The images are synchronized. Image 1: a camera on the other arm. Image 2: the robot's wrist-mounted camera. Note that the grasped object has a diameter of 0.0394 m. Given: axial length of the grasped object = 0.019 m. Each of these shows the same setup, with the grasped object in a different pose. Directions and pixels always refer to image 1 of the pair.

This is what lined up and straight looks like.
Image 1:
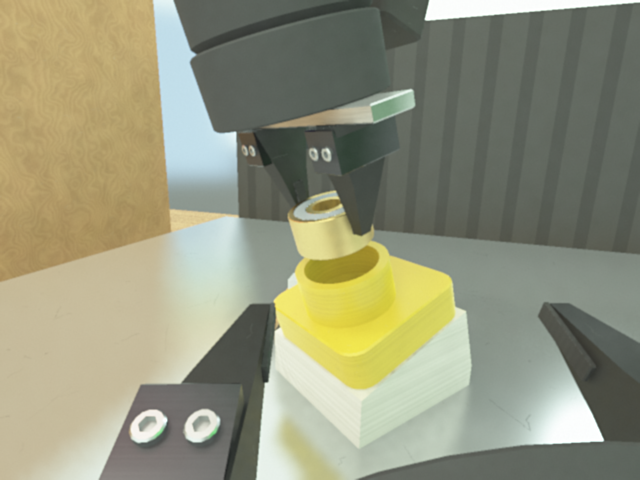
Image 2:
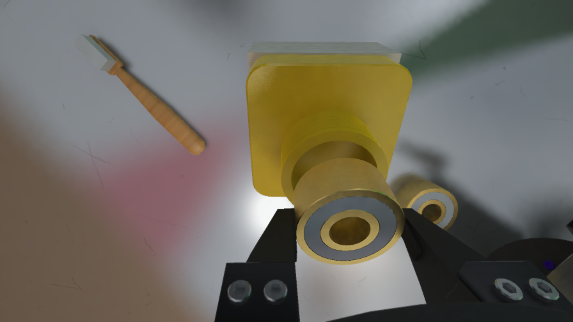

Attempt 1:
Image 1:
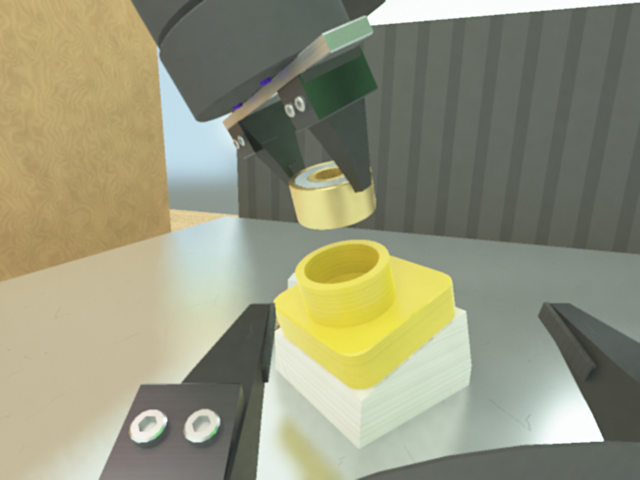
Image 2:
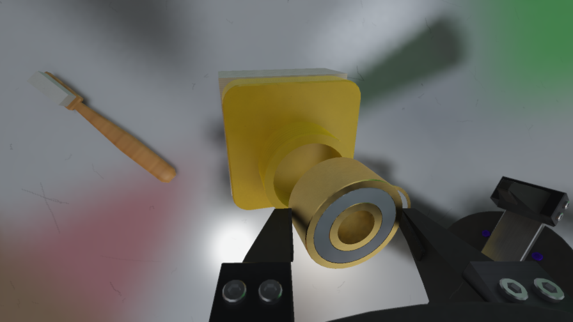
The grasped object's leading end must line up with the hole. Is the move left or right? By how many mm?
left, 4.0 mm

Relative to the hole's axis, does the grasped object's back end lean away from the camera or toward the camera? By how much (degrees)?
toward, 3°

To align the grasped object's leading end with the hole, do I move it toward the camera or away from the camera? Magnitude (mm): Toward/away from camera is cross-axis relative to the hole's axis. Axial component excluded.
toward, 2.5 mm
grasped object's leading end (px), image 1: (336, 210)

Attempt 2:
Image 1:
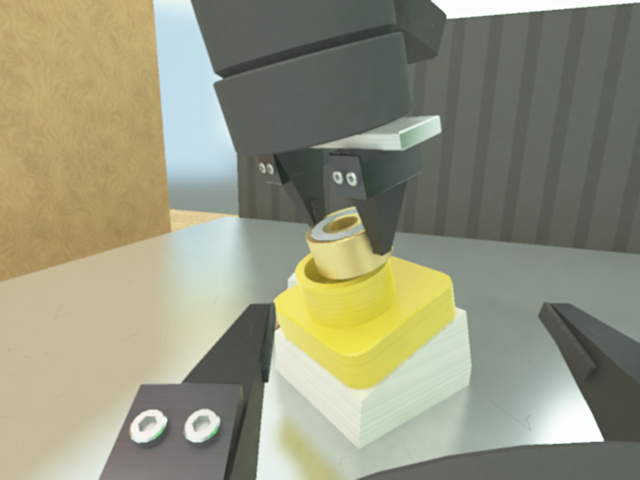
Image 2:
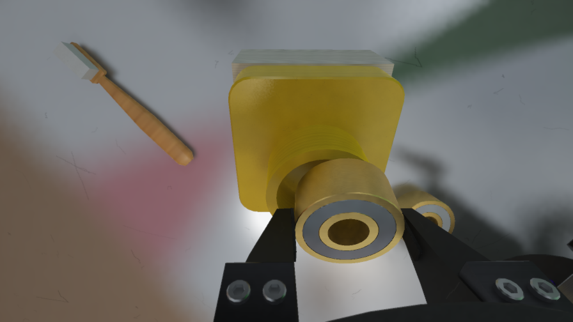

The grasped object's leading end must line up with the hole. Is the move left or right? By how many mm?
left, 7.4 mm

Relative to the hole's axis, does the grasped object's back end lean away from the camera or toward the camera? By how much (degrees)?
away, 1°

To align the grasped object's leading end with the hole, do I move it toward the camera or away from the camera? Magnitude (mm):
away, 4.2 mm
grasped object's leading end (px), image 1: (354, 256)

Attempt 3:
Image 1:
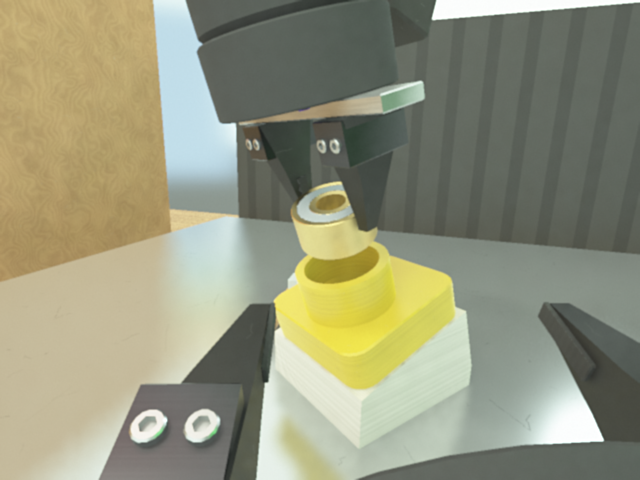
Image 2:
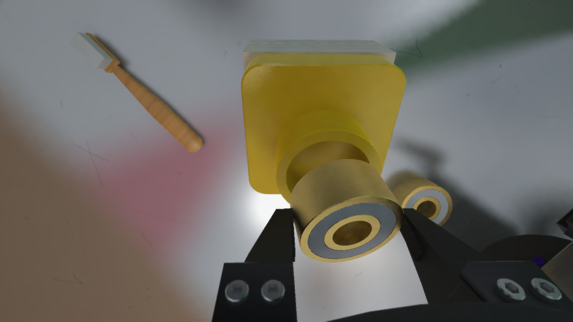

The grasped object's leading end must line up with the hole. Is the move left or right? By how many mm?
left, 2.1 mm

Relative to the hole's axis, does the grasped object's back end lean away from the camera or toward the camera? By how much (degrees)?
toward, 11°

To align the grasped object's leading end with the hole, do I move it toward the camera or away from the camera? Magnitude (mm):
toward, 0.7 mm
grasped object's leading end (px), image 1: (338, 234)

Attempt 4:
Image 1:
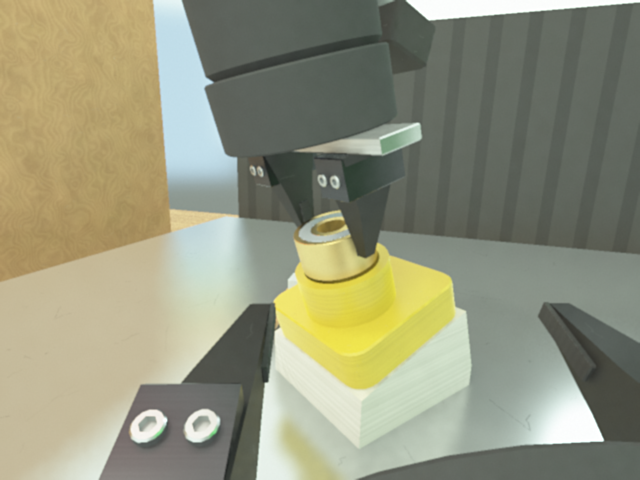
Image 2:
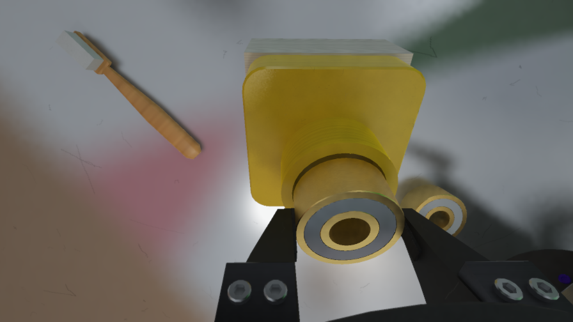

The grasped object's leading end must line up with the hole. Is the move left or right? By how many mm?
right, 0.4 mm

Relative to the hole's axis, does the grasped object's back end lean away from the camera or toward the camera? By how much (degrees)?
0°

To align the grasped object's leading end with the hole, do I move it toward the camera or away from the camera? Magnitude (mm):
away, 0.2 mm
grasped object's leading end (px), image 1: (339, 259)

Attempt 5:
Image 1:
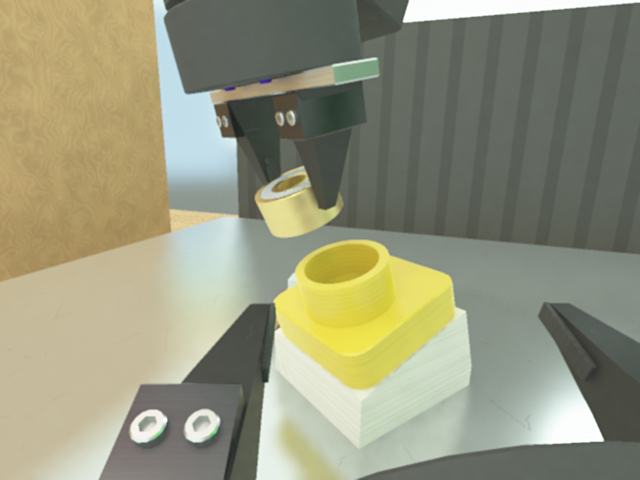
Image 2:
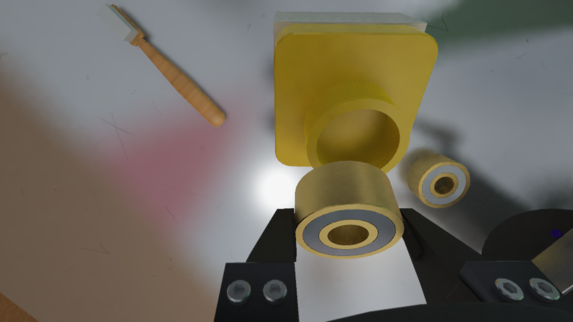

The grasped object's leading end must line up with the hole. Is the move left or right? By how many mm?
right, 11.1 mm

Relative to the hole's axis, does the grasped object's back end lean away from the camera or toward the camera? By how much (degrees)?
toward, 3°

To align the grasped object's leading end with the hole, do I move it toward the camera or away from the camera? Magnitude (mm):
toward, 6.8 mm
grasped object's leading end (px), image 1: (306, 215)
